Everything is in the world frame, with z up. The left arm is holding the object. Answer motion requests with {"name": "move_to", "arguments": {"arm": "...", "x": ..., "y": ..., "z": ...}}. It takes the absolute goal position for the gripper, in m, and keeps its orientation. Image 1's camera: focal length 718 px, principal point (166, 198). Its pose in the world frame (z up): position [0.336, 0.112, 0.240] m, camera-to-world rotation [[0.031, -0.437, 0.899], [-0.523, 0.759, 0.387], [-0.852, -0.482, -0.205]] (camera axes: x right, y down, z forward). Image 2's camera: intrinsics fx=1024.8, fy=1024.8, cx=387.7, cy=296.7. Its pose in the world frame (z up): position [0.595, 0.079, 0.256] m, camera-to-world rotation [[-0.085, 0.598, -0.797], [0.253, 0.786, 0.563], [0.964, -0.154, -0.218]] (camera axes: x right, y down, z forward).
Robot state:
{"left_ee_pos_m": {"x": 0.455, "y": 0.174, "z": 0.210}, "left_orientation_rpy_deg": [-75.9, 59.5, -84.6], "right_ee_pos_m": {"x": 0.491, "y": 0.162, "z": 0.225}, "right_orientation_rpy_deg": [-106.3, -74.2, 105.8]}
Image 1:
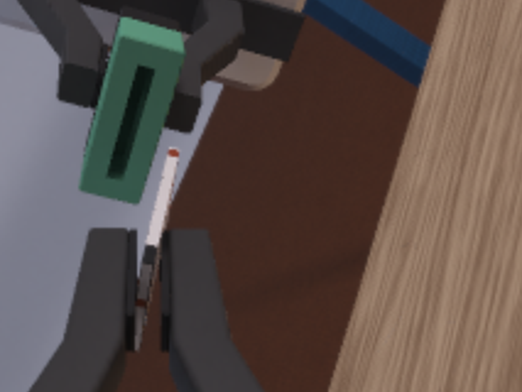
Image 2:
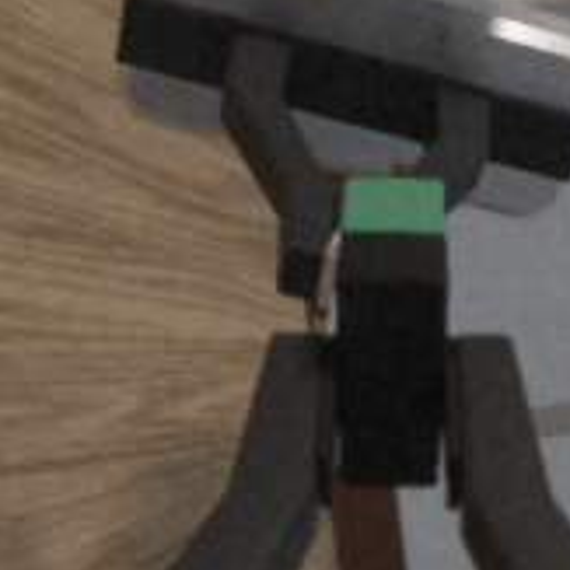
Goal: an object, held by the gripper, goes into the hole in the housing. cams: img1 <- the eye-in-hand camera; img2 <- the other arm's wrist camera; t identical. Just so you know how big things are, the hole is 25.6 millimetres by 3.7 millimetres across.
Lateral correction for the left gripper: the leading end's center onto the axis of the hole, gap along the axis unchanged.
{"name": "move_to", "arguments": {"arm": "left", "x": 0.454, "y": 0.166, "z": 0.223}}
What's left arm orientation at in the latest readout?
[-75.9, 59.5, -84.6]
